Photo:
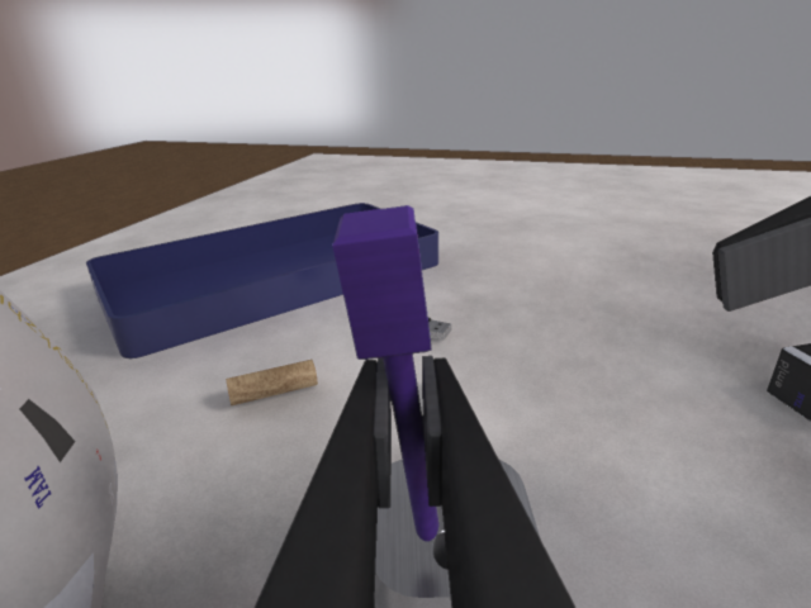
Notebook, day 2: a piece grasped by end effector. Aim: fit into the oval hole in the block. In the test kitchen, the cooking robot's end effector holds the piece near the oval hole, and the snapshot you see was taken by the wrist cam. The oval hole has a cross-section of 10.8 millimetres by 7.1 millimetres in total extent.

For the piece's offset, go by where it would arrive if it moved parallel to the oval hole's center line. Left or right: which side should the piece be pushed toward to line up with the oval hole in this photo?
right
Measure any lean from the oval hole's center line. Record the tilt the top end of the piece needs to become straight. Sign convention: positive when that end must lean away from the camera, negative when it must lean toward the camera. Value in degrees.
2°
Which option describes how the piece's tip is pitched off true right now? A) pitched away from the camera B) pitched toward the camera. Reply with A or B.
A
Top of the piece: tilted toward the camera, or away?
Toward
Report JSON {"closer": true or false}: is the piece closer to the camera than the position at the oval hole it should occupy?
{"closer": true}
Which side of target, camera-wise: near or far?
Near.
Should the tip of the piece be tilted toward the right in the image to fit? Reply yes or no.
no
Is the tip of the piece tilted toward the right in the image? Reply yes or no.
yes
